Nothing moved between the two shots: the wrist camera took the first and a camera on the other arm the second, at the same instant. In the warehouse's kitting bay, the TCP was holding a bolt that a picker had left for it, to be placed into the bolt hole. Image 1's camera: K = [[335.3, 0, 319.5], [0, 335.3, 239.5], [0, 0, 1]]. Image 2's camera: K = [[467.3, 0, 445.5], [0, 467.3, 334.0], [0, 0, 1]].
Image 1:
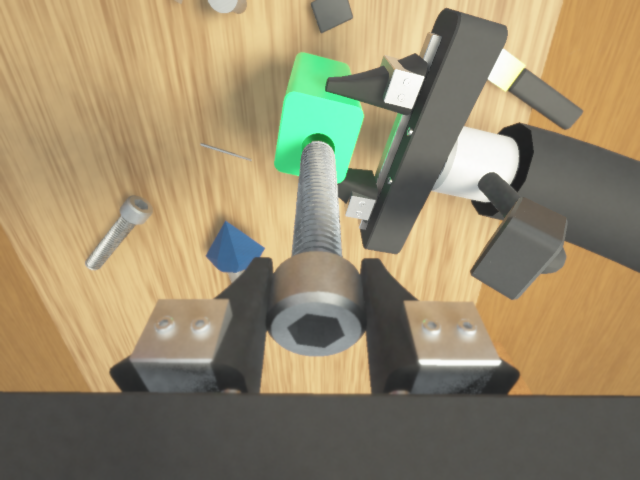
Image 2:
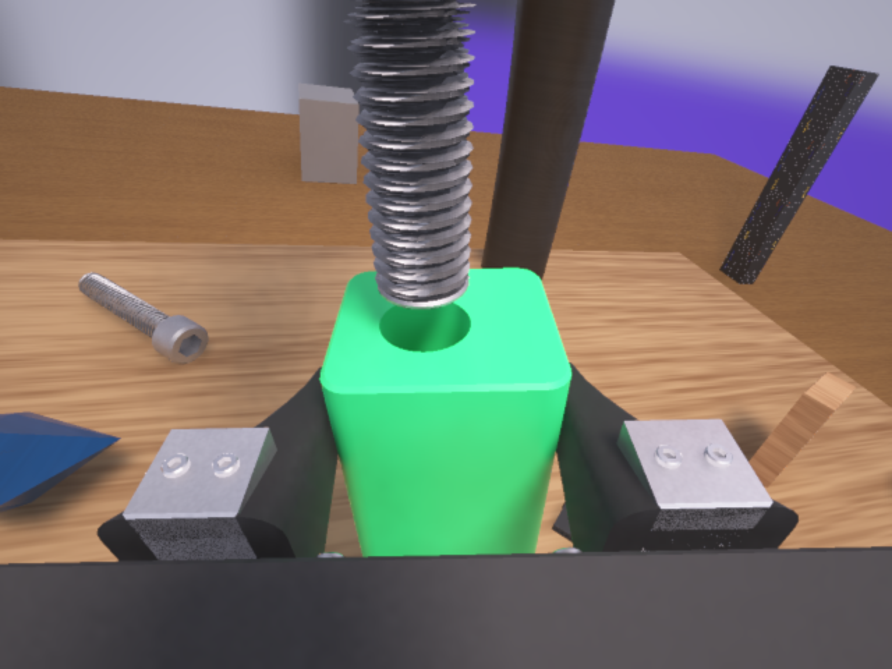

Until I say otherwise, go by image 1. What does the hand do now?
It's lined up and straight, so slide it straight in.
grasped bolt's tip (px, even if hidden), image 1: [318, 156]
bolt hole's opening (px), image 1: [318, 149]
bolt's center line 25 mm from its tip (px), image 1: [317, 177]
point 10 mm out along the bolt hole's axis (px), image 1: [318, 156]
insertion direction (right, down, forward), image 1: [0.00, -0.63, 0.78]
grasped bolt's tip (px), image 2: [423, 285]
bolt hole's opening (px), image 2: [425, 323]
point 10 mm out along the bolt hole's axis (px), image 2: [423, 284]
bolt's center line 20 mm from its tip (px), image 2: [418, 193]
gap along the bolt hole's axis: 10 mm
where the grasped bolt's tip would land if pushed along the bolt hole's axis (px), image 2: [425, 323]
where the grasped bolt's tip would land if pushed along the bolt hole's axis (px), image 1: [318, 149]
